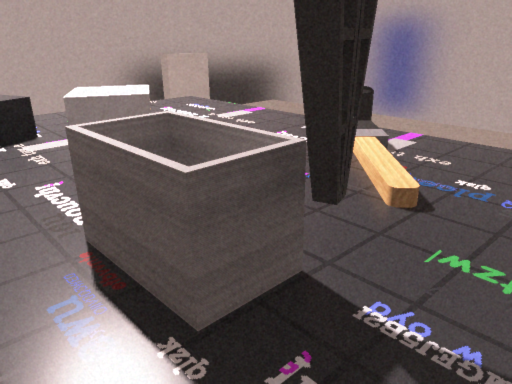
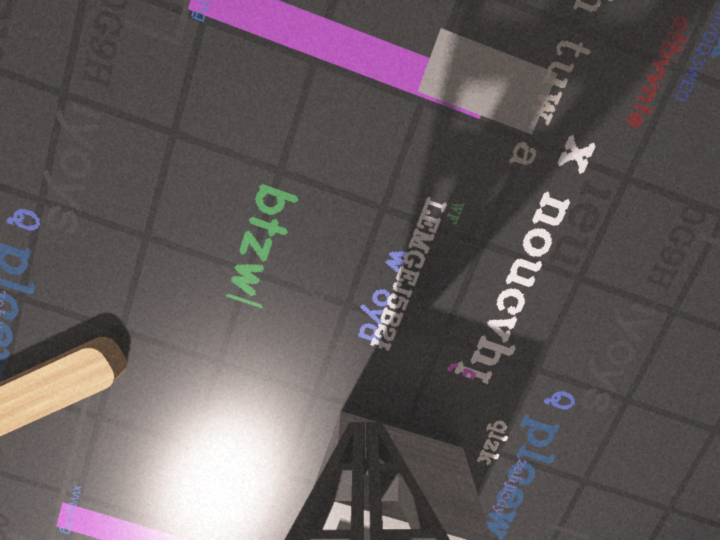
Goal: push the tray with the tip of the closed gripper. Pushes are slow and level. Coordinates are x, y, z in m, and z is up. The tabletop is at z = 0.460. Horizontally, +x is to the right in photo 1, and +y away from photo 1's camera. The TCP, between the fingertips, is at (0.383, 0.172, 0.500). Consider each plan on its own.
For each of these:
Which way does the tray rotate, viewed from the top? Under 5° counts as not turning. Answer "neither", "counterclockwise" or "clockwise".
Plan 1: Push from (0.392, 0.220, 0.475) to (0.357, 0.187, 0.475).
clockwise
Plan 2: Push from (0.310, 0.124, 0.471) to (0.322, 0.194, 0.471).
counterclockwise
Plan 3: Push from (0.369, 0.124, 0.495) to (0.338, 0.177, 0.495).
neither
